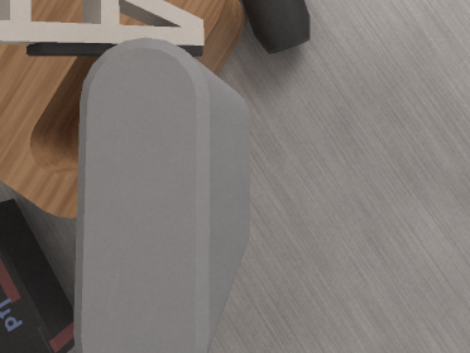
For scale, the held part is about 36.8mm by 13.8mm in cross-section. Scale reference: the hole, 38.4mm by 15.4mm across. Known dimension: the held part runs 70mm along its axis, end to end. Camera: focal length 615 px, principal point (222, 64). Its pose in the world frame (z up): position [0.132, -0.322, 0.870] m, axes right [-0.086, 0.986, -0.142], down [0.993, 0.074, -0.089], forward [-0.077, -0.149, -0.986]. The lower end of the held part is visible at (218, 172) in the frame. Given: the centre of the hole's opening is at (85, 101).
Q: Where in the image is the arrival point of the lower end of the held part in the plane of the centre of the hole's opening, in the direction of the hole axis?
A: (225, 168)
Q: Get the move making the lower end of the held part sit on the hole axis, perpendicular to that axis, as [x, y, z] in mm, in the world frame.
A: [-12.6, -35.2, 0.0]
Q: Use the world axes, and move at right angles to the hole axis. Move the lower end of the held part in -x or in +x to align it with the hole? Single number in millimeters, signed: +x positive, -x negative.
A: -13
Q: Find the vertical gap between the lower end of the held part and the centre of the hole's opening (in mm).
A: 11 mm
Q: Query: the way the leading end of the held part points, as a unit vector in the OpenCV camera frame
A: [0.10, 0.11, 0.99]
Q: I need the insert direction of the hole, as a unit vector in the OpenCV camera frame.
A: [0.14, 0.09, 0.99]
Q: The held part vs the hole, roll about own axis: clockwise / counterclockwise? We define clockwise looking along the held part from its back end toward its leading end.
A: Counterclockwise
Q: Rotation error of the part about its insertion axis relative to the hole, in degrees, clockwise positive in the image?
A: -32
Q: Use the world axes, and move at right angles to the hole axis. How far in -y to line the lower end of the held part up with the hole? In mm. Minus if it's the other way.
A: 35
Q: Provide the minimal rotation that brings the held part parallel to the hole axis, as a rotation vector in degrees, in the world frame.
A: [2, 1, 0]
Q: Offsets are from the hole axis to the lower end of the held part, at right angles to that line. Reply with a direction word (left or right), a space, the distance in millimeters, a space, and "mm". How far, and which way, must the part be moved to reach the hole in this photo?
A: left 34 mm
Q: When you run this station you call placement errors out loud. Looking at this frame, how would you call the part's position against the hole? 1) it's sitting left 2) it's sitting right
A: 2
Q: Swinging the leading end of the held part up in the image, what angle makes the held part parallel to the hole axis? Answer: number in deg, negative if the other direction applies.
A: 1
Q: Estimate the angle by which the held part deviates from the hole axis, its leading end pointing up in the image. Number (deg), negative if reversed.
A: -1
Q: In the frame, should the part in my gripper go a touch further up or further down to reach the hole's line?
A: up
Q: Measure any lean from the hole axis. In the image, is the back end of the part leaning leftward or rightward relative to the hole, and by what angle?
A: Rightward, 2°
